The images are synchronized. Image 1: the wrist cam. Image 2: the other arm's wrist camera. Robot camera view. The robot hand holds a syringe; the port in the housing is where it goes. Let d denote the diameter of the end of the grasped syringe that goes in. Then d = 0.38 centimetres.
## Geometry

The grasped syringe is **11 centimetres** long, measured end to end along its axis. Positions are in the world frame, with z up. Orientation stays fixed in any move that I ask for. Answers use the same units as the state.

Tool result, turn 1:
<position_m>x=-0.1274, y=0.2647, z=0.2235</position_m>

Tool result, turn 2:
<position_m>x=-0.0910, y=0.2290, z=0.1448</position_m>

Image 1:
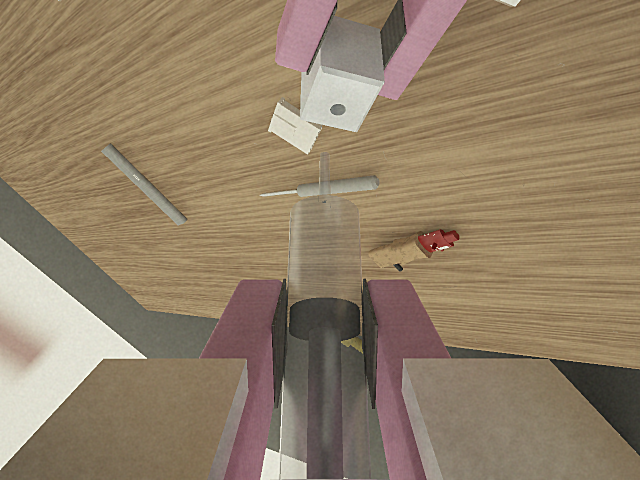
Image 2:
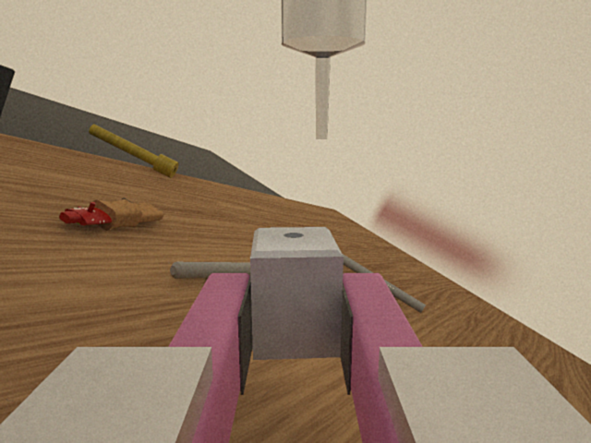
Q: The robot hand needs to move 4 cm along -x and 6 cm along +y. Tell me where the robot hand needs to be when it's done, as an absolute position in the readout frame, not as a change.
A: x=-0.1310, y=0.2890, z=0.1448
